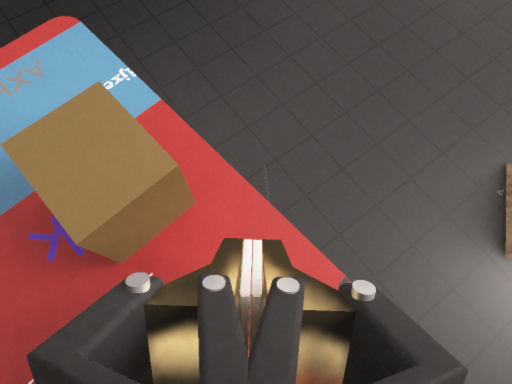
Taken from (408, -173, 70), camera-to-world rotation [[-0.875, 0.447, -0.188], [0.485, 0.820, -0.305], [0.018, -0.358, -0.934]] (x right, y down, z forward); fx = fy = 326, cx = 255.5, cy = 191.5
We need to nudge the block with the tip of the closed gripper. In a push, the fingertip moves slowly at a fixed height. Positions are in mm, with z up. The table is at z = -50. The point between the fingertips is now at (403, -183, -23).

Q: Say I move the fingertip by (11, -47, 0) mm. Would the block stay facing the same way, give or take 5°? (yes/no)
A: no
